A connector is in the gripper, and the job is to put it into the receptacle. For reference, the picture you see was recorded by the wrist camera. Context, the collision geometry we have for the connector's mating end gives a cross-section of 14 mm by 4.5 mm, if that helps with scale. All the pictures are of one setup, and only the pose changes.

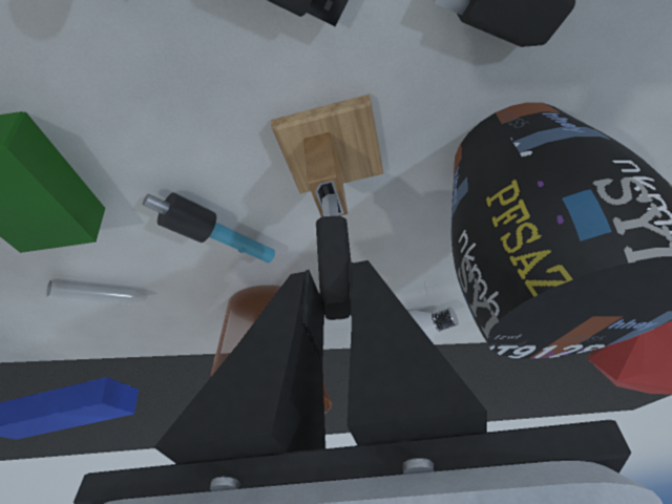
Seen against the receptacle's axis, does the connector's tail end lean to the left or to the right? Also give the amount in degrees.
2 degrees left
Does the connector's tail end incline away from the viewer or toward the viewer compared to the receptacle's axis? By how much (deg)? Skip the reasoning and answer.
5 degrees away
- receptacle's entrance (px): (328, 199)
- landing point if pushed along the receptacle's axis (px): (328, 203)

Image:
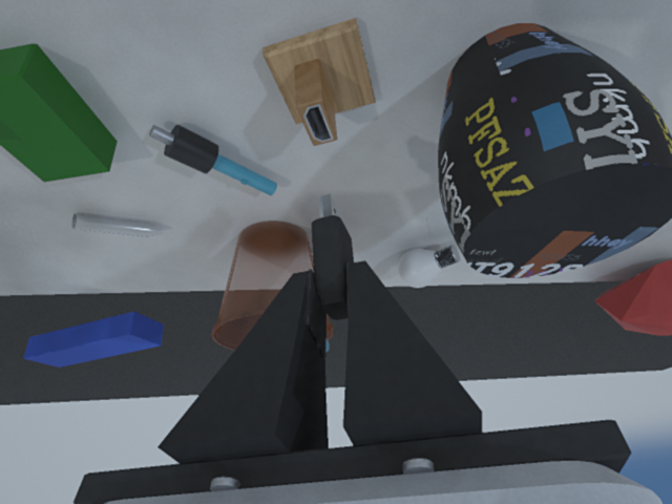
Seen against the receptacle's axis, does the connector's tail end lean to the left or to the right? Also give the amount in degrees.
0 degrees
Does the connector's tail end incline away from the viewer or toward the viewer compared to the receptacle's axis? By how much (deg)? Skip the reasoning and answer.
0 degrees
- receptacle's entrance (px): (317, 124)
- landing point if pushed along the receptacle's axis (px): (324, 141)

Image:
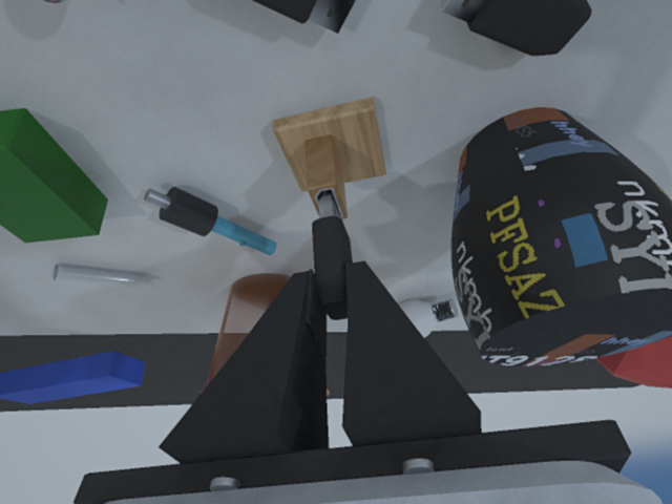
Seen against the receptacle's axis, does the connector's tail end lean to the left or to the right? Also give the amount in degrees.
1 degree right
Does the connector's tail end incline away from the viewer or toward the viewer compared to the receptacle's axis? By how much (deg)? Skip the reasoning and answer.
0 degrees
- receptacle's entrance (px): (328, 204)
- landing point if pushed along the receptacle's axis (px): (329, 208)
